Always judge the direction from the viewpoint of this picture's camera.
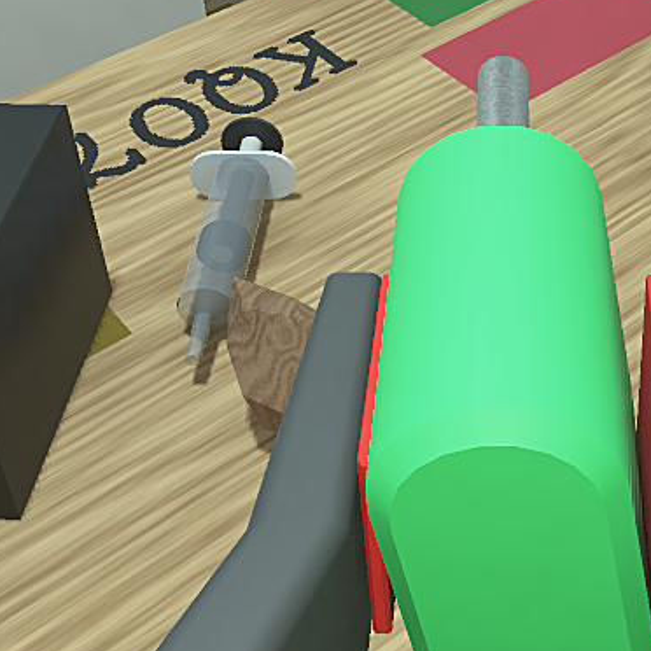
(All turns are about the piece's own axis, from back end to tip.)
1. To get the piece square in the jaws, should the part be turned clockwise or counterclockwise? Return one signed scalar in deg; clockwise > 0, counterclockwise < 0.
9
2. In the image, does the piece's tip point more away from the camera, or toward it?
Away
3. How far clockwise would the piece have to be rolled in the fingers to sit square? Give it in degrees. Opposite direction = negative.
9
